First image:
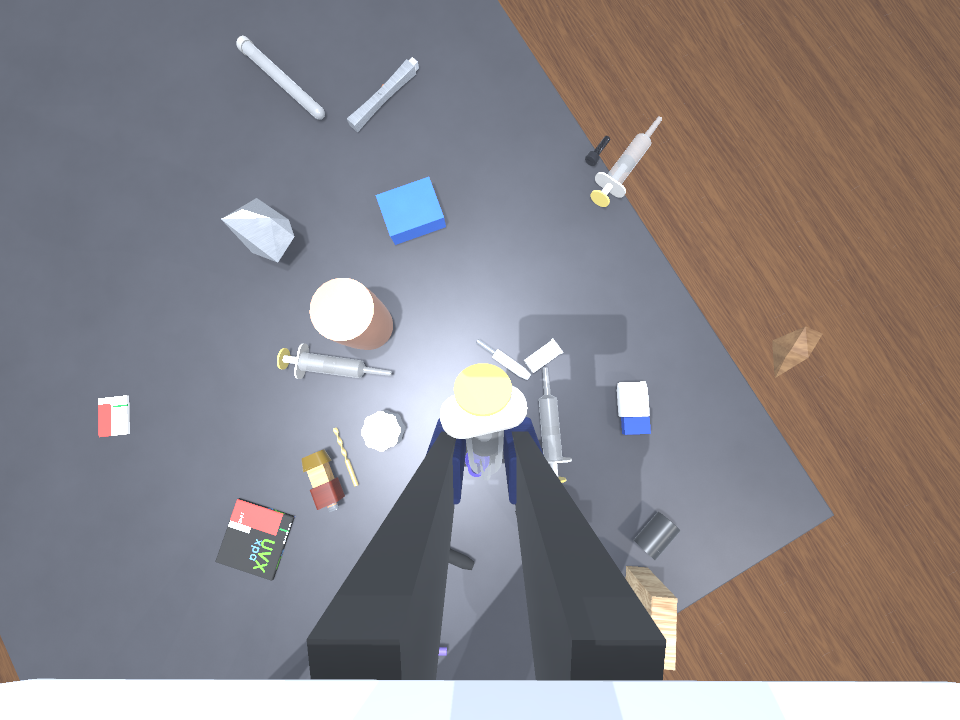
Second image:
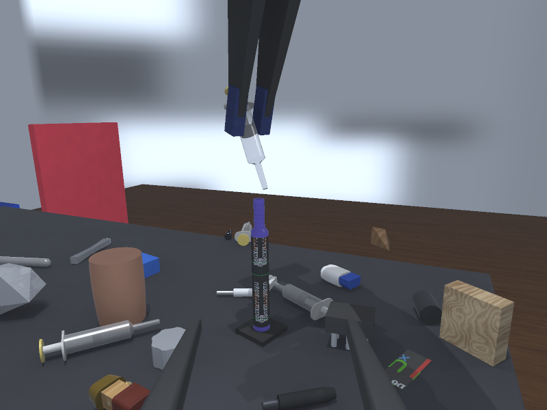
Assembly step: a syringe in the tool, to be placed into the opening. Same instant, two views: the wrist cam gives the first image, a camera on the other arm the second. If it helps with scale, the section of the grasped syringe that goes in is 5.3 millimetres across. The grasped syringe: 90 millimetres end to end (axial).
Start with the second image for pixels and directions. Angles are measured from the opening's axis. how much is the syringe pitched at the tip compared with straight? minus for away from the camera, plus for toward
+23°
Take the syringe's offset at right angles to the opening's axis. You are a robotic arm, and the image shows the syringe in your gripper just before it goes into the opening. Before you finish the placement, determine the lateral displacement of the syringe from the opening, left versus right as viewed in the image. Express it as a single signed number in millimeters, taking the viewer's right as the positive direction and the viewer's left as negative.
+6 mm
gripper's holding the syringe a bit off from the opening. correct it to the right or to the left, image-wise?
to the left
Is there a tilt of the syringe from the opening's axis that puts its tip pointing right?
Yes
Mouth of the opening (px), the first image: (476, 468)
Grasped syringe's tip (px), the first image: (486, 476)
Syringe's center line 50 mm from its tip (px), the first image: (484, 437)
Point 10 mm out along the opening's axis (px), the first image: (475, 472)
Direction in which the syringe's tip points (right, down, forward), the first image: [0.02, 0.55, 0.84]
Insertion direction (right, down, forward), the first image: [0.01, 0.09, 1.00]
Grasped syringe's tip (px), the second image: (265, 188)
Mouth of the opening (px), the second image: (258, 199)
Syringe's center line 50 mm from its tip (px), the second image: (247, 131)
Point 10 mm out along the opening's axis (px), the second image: (258, 186)
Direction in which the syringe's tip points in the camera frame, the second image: [0.29, 0.94, -0.16]
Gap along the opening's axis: 8 mm
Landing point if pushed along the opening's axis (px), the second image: (265, 198)
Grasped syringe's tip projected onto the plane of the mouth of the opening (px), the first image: (486, 473)
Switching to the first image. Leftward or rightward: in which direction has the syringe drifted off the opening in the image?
Rightward
